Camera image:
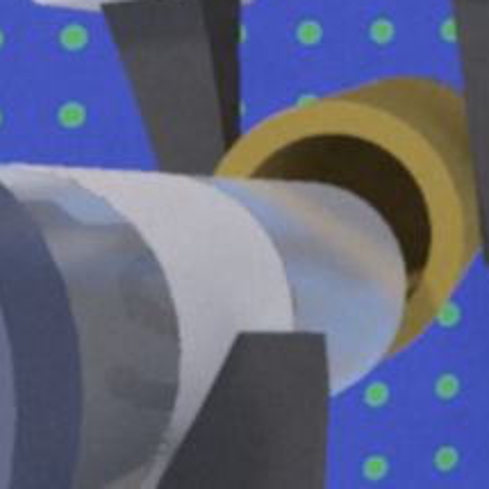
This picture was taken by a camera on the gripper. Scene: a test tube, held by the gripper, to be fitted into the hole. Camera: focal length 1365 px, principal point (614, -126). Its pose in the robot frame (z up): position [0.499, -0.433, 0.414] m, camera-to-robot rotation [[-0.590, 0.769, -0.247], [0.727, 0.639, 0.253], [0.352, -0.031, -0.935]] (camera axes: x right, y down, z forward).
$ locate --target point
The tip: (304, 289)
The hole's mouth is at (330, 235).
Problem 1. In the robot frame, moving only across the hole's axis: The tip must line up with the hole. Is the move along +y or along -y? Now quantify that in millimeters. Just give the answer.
-y, 2.0 mm
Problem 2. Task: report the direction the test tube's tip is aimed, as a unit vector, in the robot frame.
[-0.08, 0.41, -0.91]
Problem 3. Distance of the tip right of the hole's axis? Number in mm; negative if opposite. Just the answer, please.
-1.3
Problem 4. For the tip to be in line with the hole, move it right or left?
Right
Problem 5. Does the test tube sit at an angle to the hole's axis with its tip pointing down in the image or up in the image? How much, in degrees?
Down, 9 degrees
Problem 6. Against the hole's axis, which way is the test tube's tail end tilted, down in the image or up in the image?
Up
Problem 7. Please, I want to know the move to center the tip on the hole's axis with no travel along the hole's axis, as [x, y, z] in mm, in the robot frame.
[-4.5, -2.0, 0.2]
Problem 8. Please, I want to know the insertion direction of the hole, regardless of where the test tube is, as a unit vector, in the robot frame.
[-0.19, 0.32, -0.93]
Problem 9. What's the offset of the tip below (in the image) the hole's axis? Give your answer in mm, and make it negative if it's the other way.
+4.8
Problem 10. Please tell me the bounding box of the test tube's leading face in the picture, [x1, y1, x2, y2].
[211, 193, 396, 387]
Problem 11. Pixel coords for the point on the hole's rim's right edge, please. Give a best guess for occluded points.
(431, 235)
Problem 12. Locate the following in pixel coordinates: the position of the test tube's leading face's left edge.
(211, 288)
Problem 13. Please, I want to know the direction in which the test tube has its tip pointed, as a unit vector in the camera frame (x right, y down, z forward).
[0.03, 0.23, 0.97]
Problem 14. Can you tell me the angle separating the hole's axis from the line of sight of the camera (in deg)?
16 degrees
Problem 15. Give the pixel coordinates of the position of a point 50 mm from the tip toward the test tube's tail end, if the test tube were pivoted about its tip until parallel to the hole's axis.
(144, 428)
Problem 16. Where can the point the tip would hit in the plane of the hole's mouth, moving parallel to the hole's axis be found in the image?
(318, 276)
